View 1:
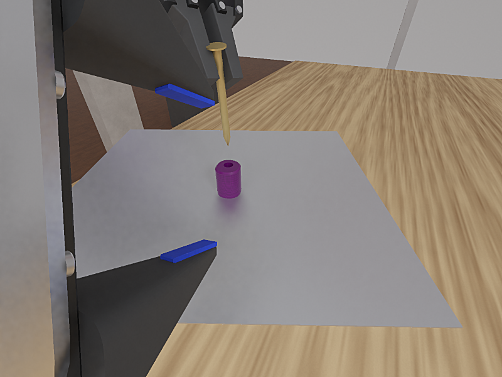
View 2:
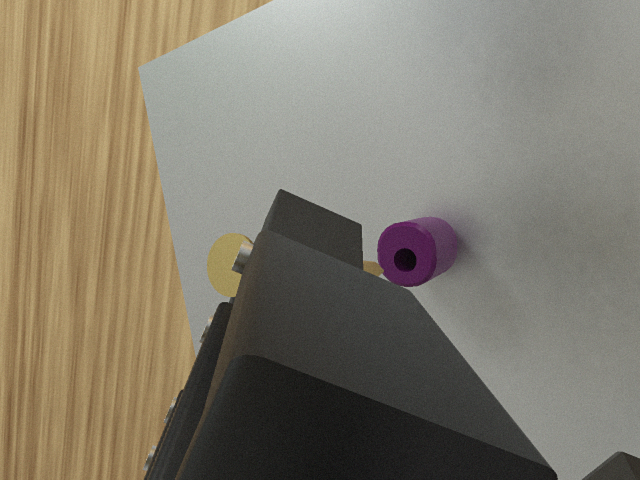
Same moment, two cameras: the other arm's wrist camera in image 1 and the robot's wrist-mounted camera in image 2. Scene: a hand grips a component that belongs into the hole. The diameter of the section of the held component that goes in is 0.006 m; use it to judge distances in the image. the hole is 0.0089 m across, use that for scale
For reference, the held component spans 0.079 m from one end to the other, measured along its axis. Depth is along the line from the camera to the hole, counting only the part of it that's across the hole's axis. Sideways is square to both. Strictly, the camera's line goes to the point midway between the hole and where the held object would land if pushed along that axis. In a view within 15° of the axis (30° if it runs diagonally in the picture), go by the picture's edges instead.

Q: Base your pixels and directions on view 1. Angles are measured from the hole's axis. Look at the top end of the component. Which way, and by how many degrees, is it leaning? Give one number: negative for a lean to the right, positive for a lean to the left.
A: +3°
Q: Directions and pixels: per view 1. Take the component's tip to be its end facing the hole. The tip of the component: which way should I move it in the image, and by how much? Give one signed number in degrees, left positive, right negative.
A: 3°
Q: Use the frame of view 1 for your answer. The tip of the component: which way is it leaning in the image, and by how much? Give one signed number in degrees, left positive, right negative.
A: -3°
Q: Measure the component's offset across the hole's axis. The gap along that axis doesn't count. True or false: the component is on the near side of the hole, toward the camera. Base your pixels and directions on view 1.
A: False
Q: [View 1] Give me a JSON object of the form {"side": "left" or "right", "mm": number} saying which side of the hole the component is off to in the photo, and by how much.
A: {"side": "right", "mm": 1}
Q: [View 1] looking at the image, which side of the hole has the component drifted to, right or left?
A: right
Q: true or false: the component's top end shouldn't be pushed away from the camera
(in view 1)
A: false
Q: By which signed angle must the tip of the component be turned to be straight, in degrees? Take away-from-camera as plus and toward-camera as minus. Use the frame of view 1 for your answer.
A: -10°
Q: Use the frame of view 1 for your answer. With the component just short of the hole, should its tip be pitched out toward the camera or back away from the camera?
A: Out toward the camera
